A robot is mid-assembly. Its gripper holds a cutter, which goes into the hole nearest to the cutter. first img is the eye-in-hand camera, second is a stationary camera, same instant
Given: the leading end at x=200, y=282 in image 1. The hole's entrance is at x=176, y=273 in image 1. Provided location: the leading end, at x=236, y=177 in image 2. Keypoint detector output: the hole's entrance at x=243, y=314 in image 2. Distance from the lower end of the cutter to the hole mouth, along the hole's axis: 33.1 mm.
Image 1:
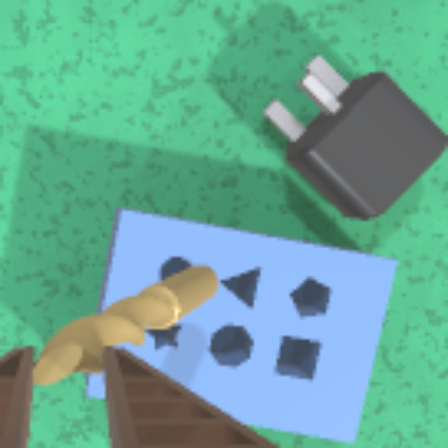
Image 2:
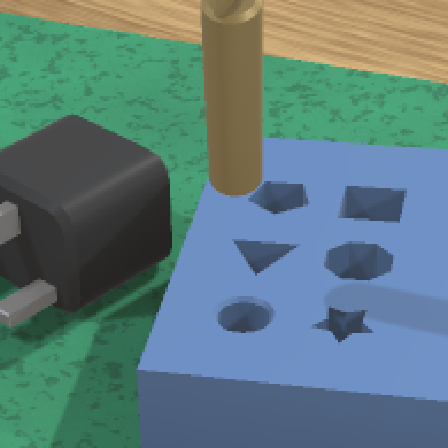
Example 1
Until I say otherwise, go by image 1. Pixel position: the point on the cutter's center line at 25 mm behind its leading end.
x=182, y=292
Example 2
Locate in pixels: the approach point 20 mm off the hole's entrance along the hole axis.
x=184, y=280
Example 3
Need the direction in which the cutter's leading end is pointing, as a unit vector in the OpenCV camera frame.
[0.35, -0.13, 0.93]
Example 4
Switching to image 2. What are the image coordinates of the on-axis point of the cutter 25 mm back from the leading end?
x=234, y=100
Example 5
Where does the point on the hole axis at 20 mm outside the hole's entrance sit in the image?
x=242, y=238
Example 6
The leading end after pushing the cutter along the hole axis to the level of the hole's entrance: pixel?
x=238, y=305
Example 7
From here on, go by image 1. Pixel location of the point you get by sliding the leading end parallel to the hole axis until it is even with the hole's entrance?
x=185, y=270
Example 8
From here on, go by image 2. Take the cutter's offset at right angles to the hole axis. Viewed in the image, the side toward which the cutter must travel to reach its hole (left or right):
Right
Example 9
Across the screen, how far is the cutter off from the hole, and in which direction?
1 mm to the left
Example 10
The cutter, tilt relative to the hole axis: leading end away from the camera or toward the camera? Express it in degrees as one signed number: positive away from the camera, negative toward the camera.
20.7
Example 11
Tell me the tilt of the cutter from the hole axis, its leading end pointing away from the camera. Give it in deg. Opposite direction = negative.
20.7
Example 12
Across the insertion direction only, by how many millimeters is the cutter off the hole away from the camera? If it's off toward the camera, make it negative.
+3 mm
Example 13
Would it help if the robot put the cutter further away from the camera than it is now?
No
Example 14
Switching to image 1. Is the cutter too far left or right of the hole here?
right
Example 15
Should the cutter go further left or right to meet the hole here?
left
